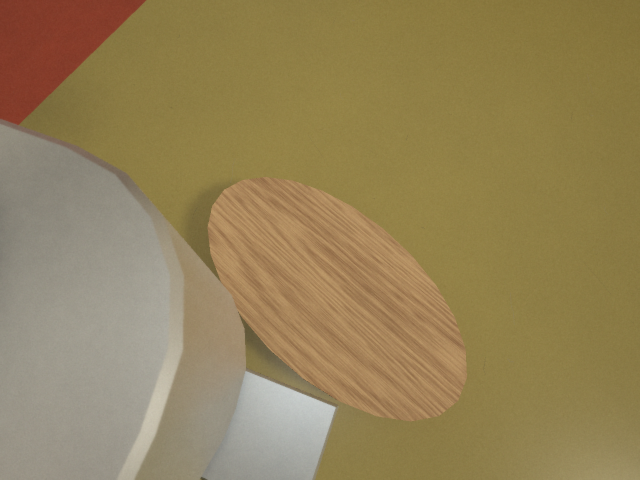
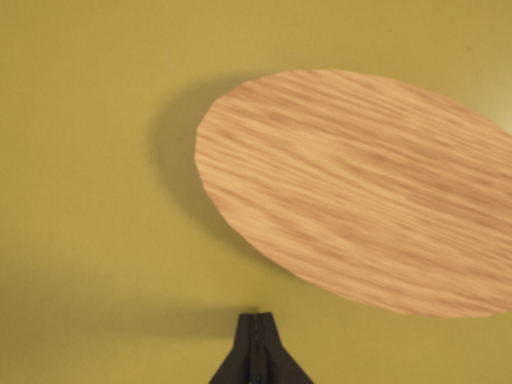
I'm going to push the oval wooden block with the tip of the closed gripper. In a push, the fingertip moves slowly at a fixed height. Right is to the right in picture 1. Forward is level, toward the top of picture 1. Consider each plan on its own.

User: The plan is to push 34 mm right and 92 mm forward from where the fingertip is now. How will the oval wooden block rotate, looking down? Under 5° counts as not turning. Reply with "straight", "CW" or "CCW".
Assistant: CW

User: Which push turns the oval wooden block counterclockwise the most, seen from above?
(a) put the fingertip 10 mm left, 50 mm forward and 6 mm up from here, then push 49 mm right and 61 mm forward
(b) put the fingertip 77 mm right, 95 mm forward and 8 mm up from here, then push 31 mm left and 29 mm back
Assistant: (b)

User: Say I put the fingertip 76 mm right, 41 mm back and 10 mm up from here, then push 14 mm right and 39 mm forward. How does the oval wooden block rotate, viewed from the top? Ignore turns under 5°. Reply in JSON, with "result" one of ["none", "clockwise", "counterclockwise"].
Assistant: {"result": "counterclockwise"}

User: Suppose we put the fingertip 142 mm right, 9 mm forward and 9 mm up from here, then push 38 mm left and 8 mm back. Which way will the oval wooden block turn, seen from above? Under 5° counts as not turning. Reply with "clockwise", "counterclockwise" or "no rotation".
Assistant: clockwise

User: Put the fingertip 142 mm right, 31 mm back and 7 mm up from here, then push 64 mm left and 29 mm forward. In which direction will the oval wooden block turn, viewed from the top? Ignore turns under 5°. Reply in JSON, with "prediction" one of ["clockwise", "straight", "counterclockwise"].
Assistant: {"prediction": "clockwise"}

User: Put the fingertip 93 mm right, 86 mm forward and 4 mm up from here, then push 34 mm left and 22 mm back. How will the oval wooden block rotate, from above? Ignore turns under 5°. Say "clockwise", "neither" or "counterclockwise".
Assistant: counterclockwise

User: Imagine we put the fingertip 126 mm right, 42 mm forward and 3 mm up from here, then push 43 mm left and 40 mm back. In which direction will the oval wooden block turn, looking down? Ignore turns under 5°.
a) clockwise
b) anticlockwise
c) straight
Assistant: a

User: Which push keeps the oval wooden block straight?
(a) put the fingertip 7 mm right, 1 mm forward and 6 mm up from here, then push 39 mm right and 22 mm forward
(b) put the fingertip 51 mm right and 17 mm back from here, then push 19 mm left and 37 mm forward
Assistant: (a)
